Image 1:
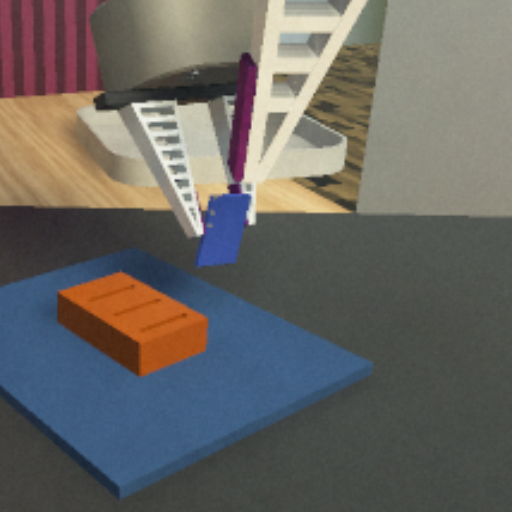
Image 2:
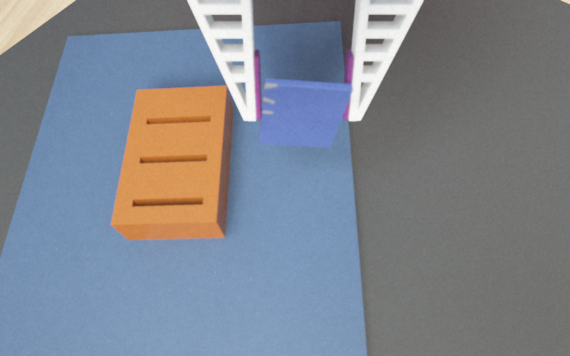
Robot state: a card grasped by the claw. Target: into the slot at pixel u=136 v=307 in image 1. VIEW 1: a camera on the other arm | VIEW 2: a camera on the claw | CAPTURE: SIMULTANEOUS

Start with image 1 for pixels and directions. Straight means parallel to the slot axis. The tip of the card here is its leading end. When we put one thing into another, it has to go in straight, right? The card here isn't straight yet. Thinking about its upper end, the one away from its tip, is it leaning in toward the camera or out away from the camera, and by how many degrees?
Out away from the camera, 6 degrees.
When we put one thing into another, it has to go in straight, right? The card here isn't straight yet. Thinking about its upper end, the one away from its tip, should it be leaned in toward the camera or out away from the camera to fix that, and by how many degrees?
In toward the camera, 6 degrees.
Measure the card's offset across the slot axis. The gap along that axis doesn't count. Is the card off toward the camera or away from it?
away
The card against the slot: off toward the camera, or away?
away
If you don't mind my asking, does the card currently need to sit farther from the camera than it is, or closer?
closer
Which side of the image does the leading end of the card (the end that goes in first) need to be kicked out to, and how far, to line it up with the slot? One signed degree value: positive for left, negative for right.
-9°
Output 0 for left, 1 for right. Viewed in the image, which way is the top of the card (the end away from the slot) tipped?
1
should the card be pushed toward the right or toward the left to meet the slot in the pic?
toward the left
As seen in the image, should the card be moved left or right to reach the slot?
Left
